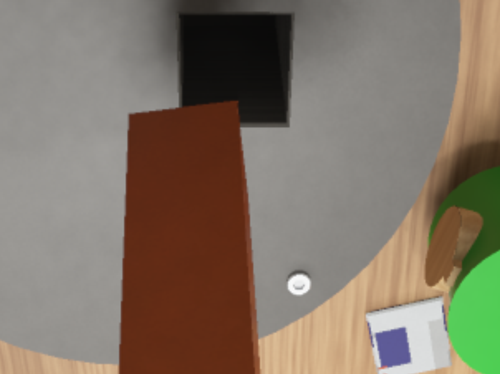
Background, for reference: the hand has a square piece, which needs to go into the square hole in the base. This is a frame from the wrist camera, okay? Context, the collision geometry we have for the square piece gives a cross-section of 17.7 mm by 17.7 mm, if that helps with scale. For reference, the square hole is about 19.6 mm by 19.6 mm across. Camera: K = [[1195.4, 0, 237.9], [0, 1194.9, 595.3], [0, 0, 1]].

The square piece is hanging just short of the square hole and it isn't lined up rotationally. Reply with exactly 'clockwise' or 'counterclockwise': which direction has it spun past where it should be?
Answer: counterclockwise
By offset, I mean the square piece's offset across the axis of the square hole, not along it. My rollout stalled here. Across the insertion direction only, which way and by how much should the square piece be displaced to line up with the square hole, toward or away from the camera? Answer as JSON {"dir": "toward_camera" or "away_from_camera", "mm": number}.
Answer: {"dir": "toward_camera", "mm": 3.1}
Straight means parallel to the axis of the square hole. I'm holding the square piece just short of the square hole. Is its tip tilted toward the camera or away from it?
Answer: Toward the camera.
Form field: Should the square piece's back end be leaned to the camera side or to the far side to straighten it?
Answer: The back end should be leaned 6° to the camera side.
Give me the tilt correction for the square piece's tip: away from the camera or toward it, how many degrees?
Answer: Away from the camera, 6°
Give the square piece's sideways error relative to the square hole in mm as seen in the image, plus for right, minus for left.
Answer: -8.1 mm
